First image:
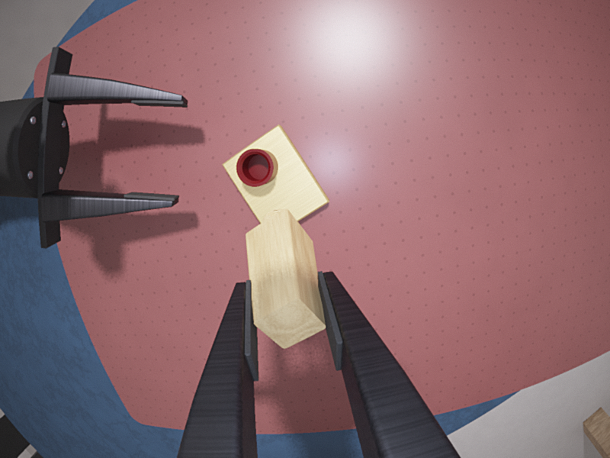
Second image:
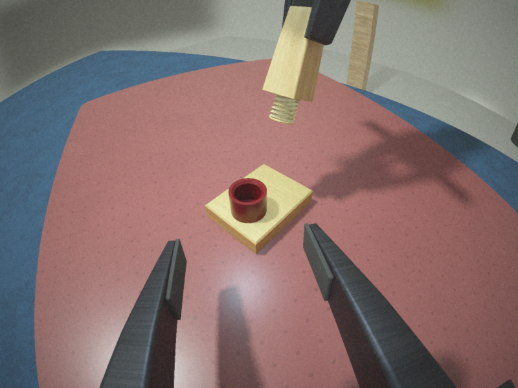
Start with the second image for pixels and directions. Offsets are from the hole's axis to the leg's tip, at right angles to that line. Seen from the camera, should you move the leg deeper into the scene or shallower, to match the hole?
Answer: Shallower
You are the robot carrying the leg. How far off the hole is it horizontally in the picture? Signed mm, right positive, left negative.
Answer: +20.2 mm
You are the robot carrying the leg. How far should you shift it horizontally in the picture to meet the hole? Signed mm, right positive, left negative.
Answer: -20.2 mm
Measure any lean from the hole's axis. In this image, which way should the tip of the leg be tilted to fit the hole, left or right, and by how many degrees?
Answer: Right, 13 degrees
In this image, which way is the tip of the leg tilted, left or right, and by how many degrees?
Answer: Left, 13 degrees
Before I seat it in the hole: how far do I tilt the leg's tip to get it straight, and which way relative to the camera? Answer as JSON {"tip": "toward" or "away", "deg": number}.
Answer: {"tip": "away", "deg": 17}
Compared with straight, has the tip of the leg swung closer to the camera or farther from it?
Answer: closer
